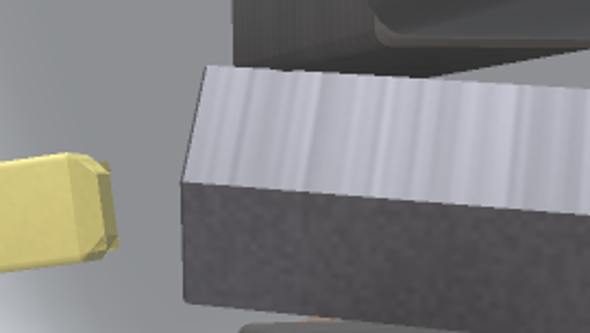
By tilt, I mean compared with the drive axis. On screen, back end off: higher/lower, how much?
Lower, 12°
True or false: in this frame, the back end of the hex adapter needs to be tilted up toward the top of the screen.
True
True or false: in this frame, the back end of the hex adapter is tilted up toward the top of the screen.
False
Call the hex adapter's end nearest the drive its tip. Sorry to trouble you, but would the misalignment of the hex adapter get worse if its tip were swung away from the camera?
Yes
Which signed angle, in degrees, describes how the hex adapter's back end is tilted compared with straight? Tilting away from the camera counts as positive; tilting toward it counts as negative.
-3°
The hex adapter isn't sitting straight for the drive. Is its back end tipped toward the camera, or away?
Toward
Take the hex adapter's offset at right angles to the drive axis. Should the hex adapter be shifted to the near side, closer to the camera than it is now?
No
